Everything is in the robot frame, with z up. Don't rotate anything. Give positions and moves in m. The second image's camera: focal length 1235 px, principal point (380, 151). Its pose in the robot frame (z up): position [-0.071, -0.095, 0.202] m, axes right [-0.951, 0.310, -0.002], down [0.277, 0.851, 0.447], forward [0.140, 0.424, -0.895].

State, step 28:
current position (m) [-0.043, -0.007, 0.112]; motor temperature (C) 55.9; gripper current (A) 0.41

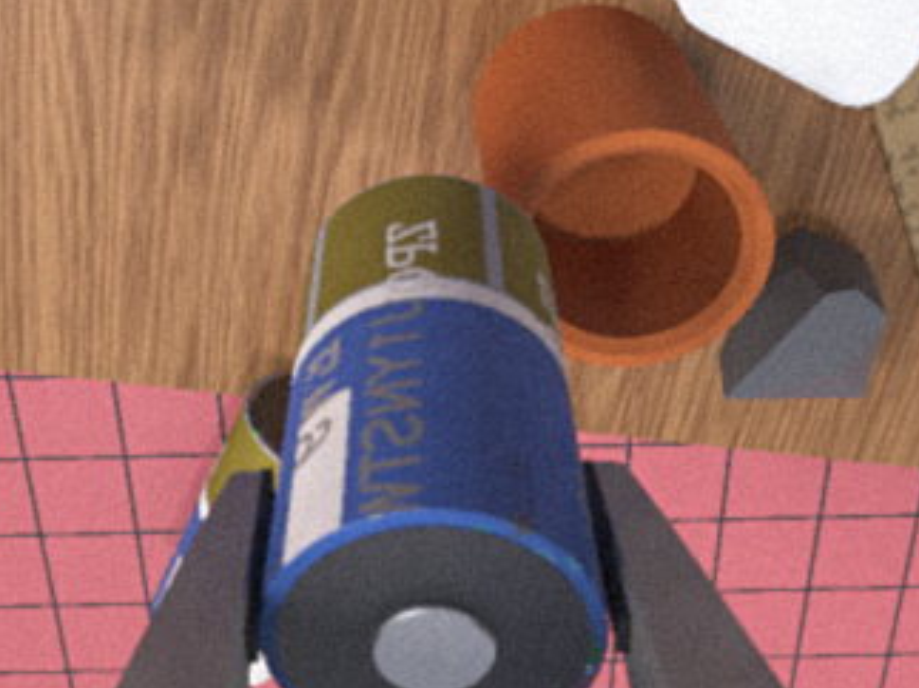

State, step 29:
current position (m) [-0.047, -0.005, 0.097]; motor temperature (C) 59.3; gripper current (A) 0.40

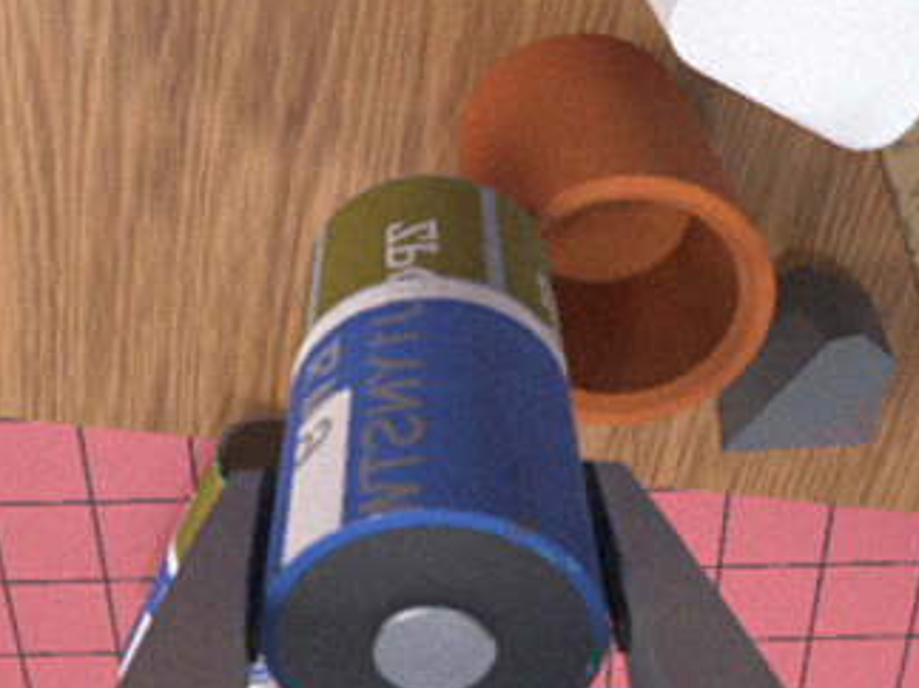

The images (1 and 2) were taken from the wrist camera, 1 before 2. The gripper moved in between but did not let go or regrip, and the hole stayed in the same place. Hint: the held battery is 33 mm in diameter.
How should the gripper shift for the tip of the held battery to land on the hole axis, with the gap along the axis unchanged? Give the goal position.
[-0.072, 0.011, 0.097]

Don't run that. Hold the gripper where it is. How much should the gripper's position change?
[0.000, 0.000, 0.000]
